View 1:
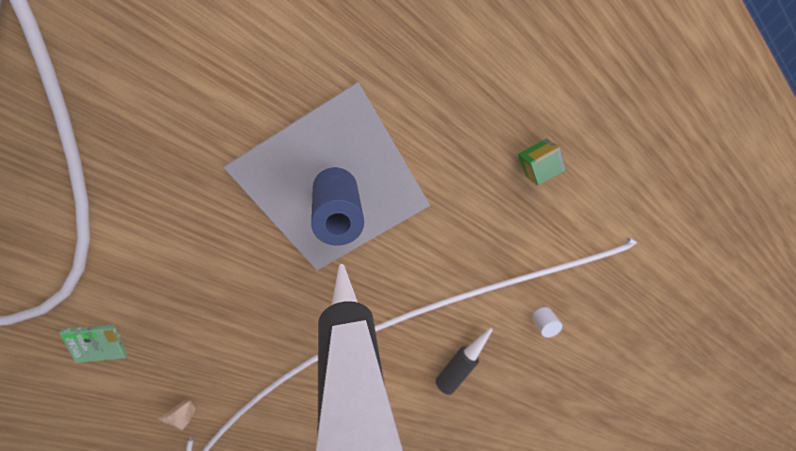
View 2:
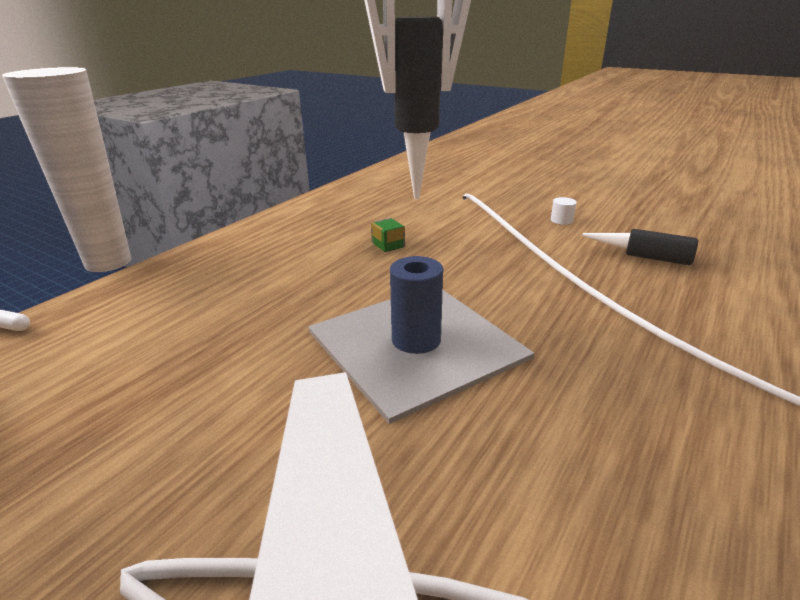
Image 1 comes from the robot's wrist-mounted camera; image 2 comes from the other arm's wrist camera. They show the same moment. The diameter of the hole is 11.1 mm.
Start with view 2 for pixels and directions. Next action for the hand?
It's lined up and straight, so slide it straight in.
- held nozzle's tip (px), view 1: [341, 266]
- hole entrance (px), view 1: [338, 224]
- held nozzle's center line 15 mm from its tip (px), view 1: [343, 292]
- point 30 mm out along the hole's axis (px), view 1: [341, 263]
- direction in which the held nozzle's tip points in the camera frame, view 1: [-0.18, -0.50, 0.85]
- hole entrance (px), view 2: [416, 267]
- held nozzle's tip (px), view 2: [416, 198]
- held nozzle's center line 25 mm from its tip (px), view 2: [417, 136]
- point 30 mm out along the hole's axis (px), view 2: [416, 202]
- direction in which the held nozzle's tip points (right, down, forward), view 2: [0.01, 0.86, 0.51]
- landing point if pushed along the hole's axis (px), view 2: [416, 267]
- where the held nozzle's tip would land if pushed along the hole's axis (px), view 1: [338, 224]
